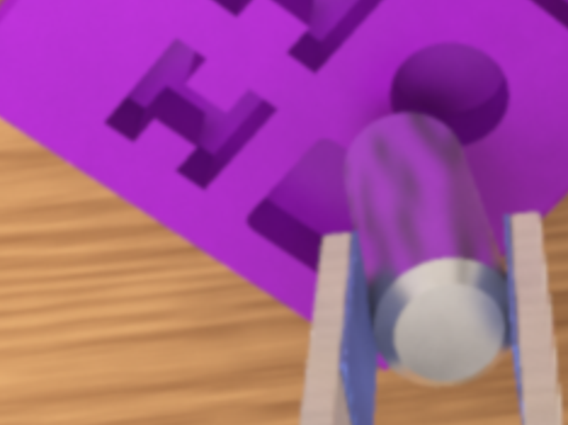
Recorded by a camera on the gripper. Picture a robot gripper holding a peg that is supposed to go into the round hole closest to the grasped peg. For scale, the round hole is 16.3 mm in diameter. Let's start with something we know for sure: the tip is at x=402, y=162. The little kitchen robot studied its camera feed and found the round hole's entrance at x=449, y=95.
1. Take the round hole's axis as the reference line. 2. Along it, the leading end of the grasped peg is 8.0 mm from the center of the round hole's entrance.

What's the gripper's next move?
Tilt the peg's back end 8° to the left and 6° away from the viewer, pivoting on its tip. Move the peg 6.2 mm to the right and 5.8 mm toward the viewer. Then guide it straight in.
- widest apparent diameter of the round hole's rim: 119 px
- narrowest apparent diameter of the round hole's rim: 104 px
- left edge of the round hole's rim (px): x=389, y=94
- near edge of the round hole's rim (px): x=450, y=42
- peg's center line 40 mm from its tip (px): x=445, y=318
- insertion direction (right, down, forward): [-0.02, -0.45, 0.89]
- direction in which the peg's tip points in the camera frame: [-0.16, -0.36, 0.92]
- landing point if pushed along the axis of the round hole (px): x=404, y=132
